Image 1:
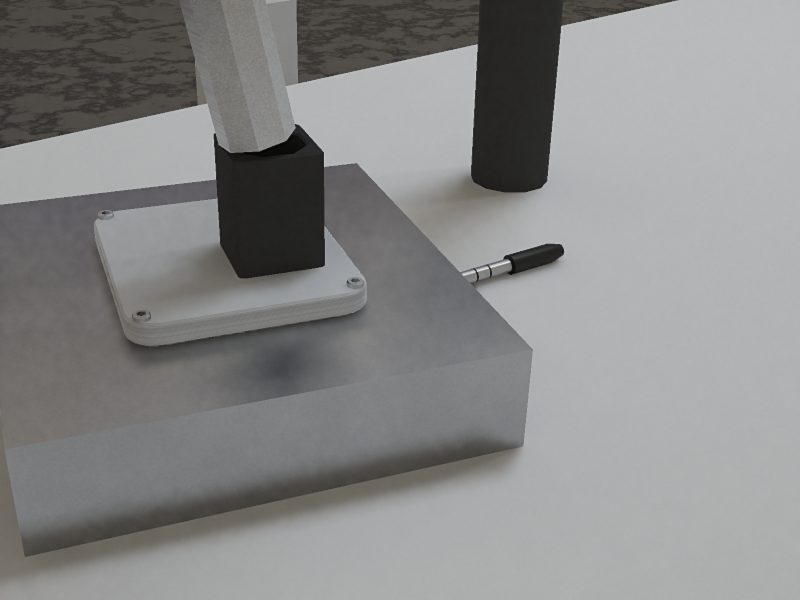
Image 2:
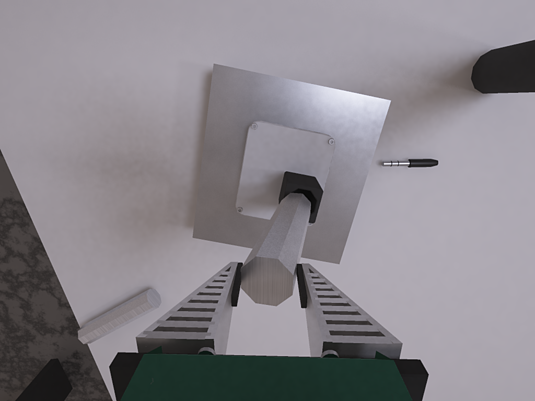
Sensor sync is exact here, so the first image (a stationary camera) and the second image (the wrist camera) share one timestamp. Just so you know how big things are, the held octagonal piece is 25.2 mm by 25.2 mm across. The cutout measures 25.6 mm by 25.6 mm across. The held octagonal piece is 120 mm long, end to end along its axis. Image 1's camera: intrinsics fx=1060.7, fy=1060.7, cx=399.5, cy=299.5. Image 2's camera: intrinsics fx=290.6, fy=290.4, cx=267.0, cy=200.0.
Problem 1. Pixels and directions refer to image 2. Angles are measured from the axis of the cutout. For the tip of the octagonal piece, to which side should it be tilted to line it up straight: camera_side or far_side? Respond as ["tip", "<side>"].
["tip", "camera_side"]
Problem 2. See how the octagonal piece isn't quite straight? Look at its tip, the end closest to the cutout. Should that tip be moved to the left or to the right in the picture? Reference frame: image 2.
Left
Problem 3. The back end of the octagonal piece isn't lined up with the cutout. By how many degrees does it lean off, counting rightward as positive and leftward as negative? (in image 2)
-10°
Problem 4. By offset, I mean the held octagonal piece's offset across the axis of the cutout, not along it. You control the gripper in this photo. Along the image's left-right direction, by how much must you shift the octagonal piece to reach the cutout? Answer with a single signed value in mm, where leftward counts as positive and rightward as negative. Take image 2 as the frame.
-5.2 mm
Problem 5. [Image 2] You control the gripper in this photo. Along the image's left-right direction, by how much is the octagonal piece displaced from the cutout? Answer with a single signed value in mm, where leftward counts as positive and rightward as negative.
+5.2 mm
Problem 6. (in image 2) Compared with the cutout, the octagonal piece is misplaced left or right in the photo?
Left
